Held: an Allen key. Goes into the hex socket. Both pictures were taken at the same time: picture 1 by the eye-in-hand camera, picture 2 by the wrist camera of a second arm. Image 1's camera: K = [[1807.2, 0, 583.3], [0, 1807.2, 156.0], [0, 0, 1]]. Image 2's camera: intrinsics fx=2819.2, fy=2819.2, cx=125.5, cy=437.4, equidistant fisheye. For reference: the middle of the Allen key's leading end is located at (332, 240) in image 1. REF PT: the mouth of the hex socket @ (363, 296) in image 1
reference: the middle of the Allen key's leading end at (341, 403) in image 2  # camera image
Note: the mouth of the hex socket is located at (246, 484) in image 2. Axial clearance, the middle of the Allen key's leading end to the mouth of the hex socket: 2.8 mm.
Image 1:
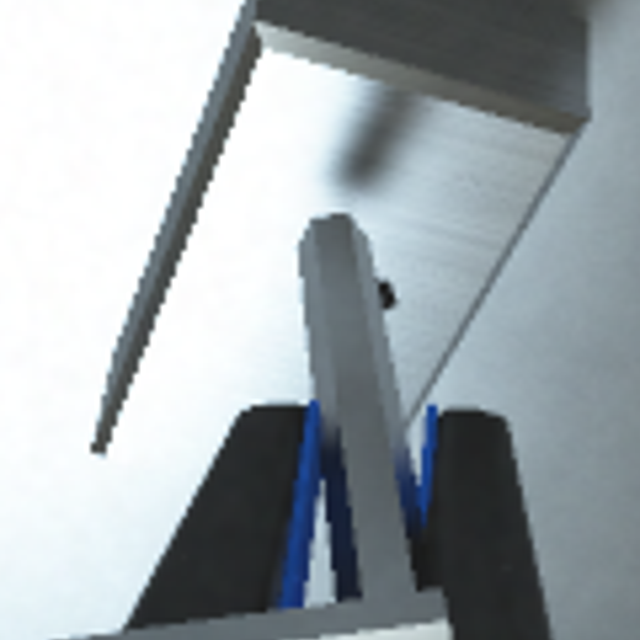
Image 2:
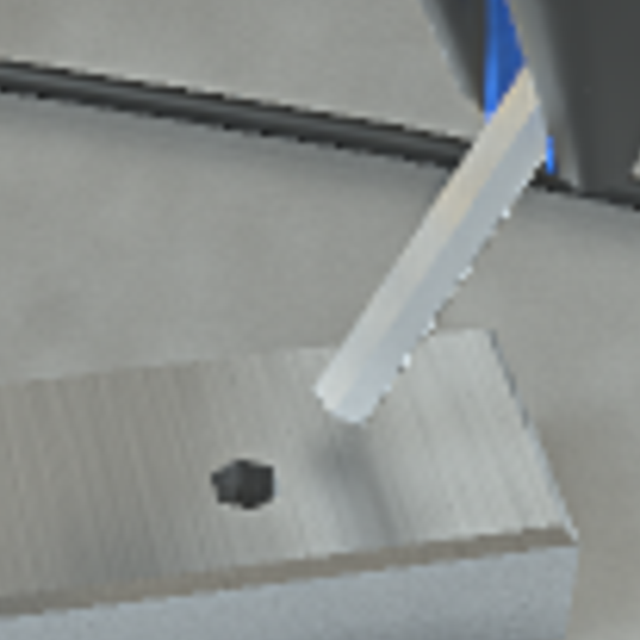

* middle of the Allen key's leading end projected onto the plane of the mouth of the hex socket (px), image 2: (340, 428)
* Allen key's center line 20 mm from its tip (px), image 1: (351, 367)
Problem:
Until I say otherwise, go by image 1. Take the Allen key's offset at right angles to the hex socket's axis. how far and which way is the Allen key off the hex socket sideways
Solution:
3 mm left
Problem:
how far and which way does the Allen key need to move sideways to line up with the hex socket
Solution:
3 mm right
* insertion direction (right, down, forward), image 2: [0.00, 0.72, 0.69]
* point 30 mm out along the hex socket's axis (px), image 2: (259, 185)
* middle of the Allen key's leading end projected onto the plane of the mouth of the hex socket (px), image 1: (335, 214)
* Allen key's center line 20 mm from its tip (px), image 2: (463, 220)
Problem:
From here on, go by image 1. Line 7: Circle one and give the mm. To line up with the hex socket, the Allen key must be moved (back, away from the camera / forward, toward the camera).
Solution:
Back, away from the camera, 10 mm
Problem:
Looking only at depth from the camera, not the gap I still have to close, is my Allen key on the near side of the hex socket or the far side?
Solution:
It's on the near side.
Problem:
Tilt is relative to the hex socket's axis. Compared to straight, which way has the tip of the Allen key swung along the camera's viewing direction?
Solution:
Away from the camera
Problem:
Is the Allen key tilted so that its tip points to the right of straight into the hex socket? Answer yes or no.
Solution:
no
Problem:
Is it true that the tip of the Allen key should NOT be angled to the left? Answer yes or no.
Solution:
yes
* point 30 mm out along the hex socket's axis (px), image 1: (329, 624)
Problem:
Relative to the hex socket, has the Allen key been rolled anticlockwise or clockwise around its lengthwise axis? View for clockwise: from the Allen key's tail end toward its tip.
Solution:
anticlockwise
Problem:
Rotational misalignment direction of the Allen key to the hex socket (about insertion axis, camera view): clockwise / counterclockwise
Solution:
counterclockwise
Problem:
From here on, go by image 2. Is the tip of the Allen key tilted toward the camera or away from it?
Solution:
toward
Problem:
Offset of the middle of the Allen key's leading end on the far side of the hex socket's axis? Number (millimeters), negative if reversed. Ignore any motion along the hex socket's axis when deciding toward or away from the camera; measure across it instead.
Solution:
7
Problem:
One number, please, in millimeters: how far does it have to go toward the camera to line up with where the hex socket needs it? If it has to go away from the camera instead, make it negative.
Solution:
+7 mm
